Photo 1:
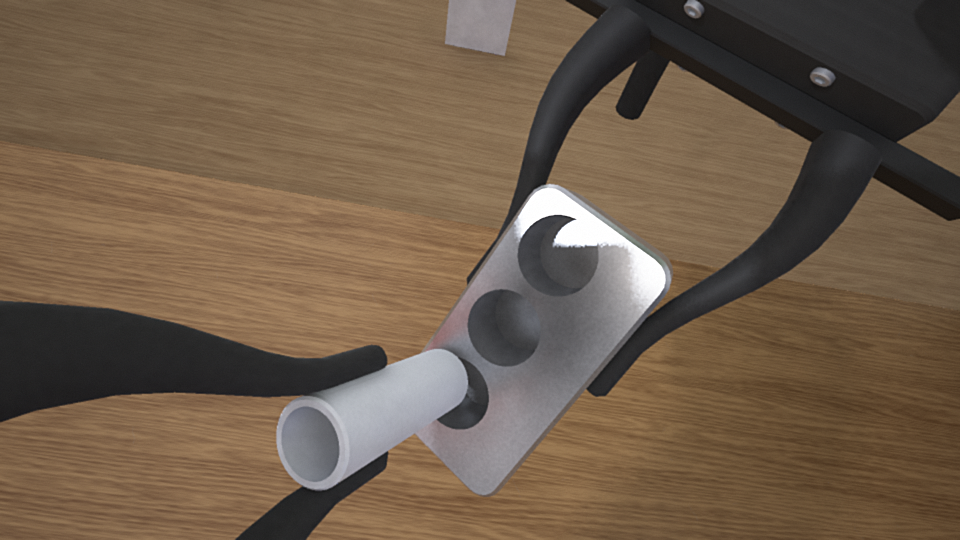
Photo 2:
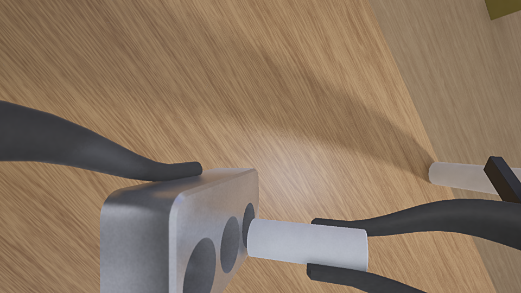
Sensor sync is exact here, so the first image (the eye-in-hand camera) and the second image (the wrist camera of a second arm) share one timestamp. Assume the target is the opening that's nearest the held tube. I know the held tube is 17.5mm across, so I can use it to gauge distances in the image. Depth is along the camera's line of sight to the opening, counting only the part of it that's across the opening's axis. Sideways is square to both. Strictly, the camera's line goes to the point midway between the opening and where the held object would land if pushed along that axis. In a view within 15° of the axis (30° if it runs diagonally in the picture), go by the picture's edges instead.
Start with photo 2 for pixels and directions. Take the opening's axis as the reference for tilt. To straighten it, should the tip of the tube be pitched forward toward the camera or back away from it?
The tip should be pitched forward toward the camera.
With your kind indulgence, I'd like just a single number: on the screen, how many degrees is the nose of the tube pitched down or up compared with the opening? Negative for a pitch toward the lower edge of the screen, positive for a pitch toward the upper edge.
+2°
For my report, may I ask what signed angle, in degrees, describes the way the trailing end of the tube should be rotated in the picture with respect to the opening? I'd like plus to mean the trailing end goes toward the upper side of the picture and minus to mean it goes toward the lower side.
+2°
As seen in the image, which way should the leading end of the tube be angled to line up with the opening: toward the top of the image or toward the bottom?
bottom
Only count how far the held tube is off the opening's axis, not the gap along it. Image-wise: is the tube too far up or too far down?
Too far down
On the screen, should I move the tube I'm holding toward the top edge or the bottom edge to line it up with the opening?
top
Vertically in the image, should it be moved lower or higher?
Higher
